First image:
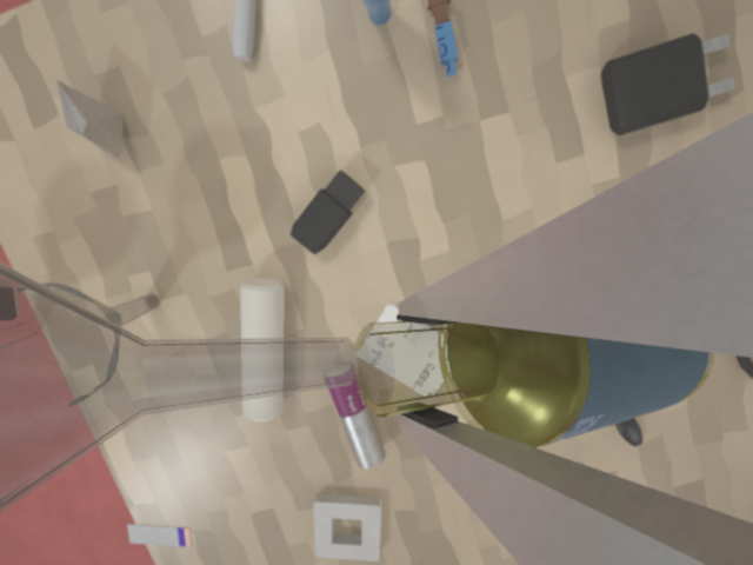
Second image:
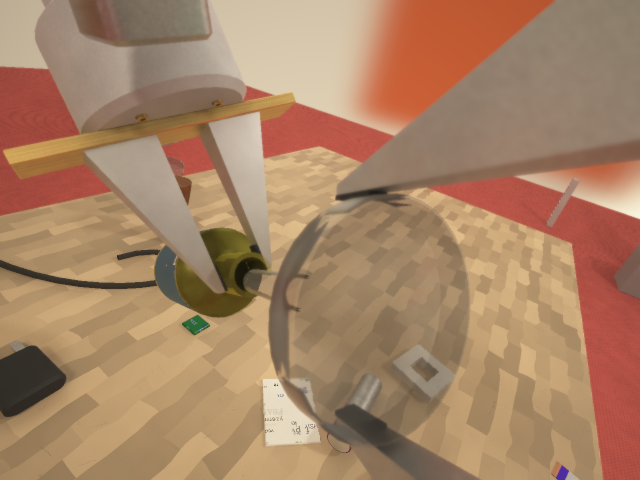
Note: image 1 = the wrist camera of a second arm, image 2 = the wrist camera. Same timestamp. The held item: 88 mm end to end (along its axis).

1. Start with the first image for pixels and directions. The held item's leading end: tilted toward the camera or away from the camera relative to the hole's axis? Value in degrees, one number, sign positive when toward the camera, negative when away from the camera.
3
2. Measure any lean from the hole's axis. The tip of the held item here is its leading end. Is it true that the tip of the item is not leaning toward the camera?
No
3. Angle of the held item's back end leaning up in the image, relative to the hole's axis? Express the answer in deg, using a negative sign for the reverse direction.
2
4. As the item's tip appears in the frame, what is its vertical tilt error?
Tip tilted down
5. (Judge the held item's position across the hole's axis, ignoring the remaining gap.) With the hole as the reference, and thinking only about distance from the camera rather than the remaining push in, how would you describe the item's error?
Further from the camera than the target
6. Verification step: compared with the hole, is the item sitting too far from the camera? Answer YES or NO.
YES
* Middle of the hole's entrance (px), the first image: (375, 369)
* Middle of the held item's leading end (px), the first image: (347, 360)
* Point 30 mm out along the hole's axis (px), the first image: (243, 385)
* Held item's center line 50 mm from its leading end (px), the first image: (82, 381)
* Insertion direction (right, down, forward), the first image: [0.86, 0.00, 0.51]
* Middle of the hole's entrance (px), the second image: (251, 274)
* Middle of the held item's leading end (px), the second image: (254, 281)
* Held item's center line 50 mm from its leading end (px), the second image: (314, 296)
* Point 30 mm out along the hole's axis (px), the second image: (281, 277)
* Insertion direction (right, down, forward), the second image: [-0.56, 0.05, 0.83]
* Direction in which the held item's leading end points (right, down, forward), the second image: [-0.57, -0.01, 0.82]
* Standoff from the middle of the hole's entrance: 6 mm
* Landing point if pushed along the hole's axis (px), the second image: (248, 280)
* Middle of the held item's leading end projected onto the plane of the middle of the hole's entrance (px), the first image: (371, 358)
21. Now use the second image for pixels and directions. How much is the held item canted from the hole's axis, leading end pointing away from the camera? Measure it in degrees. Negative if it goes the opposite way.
-1
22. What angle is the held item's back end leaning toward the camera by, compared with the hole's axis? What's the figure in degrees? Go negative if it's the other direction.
-1
